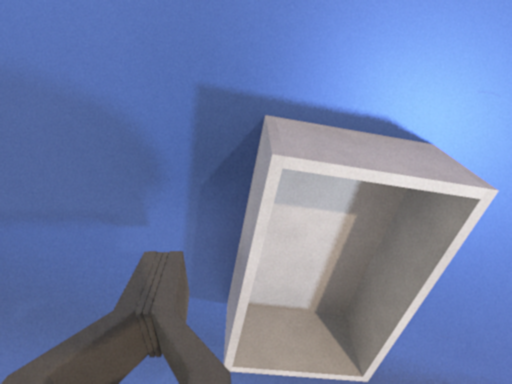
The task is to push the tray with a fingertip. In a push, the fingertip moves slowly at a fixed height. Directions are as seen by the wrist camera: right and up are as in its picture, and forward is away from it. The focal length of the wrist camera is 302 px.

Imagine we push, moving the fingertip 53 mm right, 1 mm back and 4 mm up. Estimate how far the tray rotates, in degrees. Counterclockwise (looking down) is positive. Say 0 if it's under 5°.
-6

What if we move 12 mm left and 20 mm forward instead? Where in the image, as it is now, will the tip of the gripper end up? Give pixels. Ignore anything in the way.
[154, 262]

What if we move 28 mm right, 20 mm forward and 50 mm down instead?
[241, 369]

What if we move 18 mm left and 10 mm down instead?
[123, 298]

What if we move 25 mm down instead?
[167, 337]
